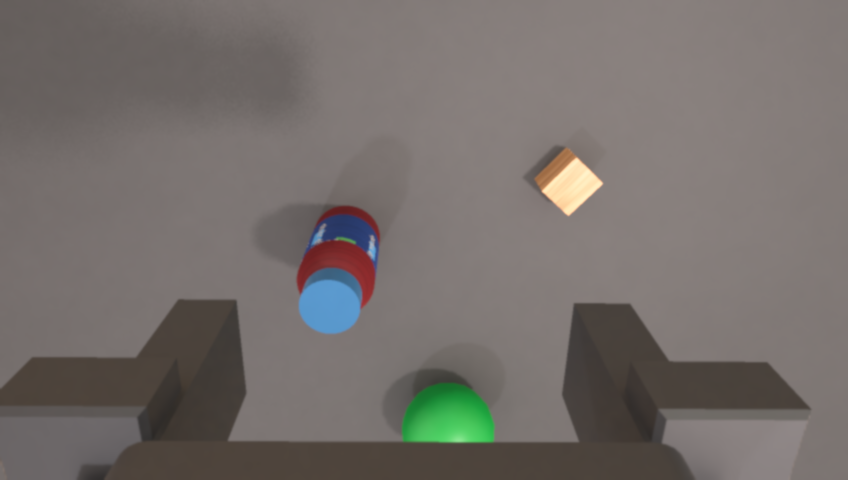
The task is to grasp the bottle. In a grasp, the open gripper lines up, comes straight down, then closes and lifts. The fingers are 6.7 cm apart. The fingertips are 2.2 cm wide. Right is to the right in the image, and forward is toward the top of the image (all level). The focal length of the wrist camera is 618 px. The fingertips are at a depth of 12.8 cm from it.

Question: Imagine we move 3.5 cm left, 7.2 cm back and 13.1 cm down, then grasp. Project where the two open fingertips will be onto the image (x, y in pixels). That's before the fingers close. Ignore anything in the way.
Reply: [254, 325] and [405, 326]

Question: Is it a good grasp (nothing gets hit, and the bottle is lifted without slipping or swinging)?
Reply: No.

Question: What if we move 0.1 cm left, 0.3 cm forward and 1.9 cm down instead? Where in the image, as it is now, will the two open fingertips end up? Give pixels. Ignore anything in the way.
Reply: [257, 292] and [544, 295]

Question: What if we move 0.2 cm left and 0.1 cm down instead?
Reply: [234, 341] and [556, 344]
